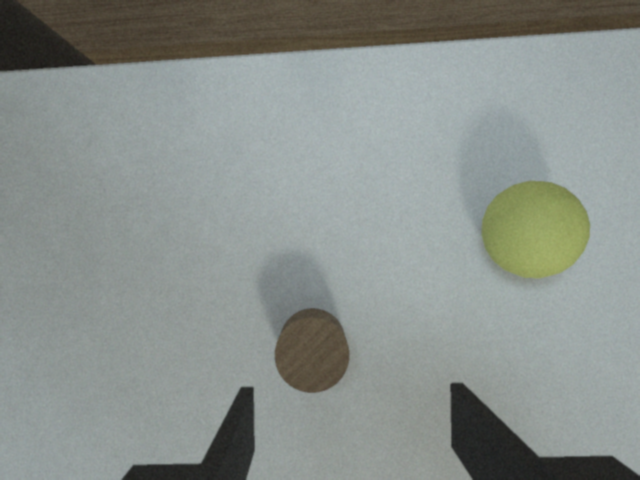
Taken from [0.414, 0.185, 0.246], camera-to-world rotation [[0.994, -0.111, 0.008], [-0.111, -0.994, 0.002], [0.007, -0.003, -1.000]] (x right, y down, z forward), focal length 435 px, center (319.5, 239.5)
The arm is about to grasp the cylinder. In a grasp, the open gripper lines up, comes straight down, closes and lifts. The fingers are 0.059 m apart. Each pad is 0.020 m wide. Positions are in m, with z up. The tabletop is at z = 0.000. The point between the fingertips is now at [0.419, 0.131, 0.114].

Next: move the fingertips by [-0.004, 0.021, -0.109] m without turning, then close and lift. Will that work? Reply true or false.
false

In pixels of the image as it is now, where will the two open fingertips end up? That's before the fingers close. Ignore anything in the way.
[272, 301] and [378, 299]

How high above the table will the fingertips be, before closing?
0.005 m

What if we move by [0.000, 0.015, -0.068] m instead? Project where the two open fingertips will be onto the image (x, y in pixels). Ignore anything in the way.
[272, 324] and [400, 322]

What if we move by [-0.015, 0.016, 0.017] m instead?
[184, 387] and [407, 383]

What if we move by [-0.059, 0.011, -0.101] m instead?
[168, 333] and [279, 331]

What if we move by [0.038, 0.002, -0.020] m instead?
[369, 376] and [537, 373]

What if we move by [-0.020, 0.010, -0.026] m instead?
[207, 366] and [370, 363]

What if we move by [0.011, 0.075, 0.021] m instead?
[254, 153] and [486, 150]

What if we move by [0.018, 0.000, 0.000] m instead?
[314, 411] and [509, 407]
